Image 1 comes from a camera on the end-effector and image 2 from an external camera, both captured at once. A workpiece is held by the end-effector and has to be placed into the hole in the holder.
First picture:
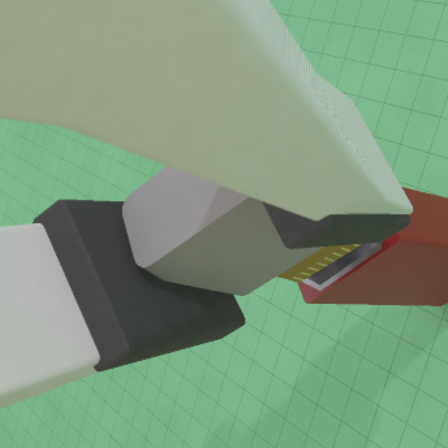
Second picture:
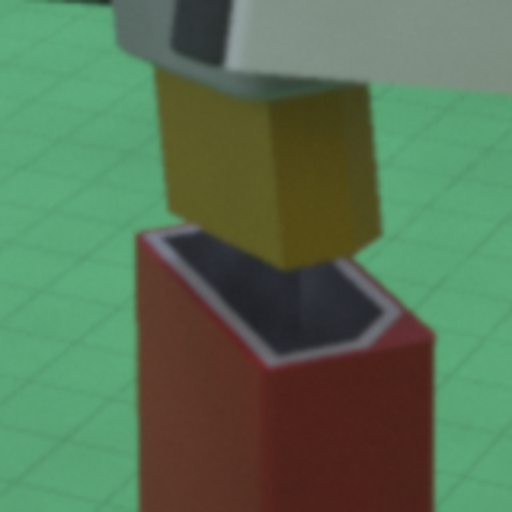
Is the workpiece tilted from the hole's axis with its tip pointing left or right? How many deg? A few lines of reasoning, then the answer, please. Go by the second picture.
Tip at (281, 230)
10 mm back along its center line: (269, 98)
If it were straight, that would be at (281, 104)
The difference has a component of 12.0 px left
At about 13.56 px/mm, that's 12.0 / 13.56 = 0.9 mm
Its back end leans asin(0.9 / 10) = 5° that way, so its tip points right
Final answer: Right, 5°
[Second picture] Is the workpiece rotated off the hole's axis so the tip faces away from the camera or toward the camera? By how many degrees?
Toward, 10°
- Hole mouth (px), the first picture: (338, 243)
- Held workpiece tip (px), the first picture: (323, 242)
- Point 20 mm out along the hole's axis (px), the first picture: (266, 234)
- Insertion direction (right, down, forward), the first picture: [0.65, 0.10, 0.75]
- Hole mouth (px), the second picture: (279, 283)
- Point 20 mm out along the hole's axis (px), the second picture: (278, 31)
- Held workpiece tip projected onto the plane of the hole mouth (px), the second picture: (281, 284)
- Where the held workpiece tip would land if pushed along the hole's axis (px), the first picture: (337, 244)
